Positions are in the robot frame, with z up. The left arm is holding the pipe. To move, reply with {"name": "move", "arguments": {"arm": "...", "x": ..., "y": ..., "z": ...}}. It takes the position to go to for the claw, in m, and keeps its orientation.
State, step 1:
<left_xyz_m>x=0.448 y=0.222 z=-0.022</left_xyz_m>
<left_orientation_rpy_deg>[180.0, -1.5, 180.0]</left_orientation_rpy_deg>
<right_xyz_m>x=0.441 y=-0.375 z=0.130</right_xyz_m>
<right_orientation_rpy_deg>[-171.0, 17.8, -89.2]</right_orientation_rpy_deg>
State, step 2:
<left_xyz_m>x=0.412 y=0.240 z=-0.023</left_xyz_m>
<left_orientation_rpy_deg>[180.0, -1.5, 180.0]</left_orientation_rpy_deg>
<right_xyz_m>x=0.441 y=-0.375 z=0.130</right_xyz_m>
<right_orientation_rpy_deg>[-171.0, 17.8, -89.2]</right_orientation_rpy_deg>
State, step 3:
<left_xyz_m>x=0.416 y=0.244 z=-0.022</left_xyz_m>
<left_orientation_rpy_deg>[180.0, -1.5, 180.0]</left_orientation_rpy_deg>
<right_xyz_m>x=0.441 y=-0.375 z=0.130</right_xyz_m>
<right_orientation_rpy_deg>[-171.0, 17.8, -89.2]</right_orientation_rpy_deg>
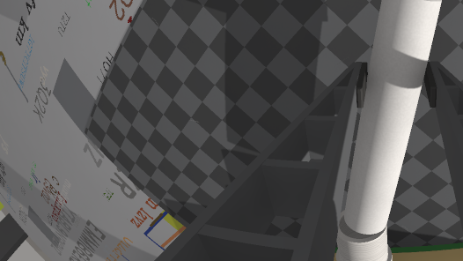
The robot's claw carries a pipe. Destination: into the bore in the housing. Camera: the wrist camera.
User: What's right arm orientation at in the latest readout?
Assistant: [-171.0, 17.8, -89.2]
